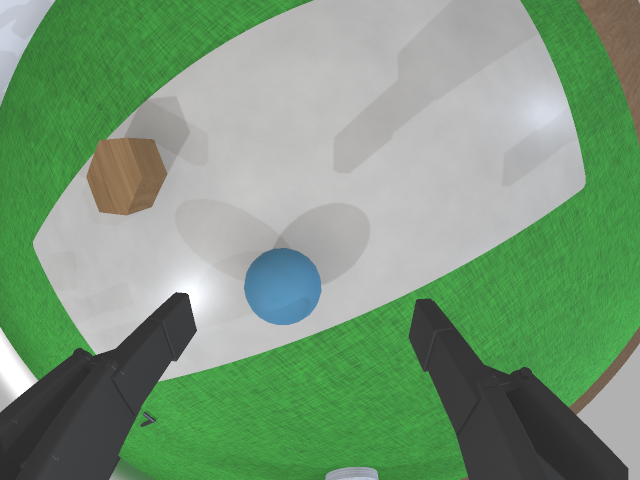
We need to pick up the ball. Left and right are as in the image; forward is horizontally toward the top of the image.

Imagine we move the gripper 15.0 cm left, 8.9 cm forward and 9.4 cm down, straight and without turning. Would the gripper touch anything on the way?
Yes

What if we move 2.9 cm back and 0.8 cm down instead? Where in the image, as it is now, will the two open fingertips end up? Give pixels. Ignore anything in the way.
(210, 348) and (398, 354)

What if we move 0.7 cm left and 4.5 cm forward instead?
(164, 223) and (410, 225)

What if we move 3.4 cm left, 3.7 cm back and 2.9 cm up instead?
(136, 391) and (338, 421)

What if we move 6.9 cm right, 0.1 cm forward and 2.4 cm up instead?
(339, 354) and (547, 328)
